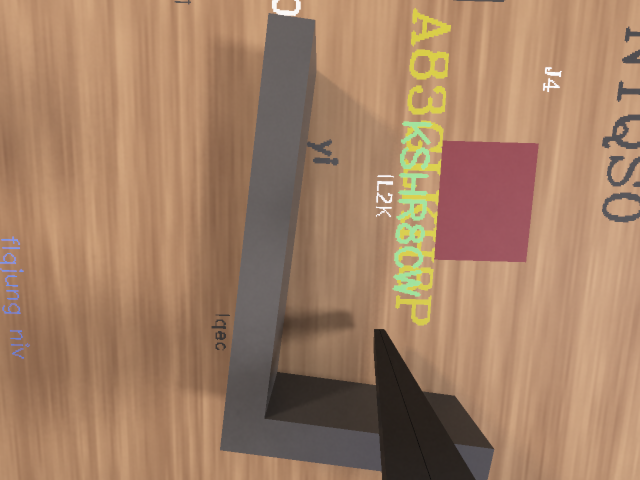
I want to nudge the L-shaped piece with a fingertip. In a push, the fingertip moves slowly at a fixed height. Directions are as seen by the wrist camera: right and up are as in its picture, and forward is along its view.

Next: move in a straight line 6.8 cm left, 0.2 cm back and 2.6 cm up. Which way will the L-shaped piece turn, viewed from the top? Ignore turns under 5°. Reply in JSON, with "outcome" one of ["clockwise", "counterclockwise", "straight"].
{"outcome": "straight"}

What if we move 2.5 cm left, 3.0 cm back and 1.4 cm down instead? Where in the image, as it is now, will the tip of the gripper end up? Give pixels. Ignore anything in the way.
[323, 411]

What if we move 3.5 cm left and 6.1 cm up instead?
[298, 197]
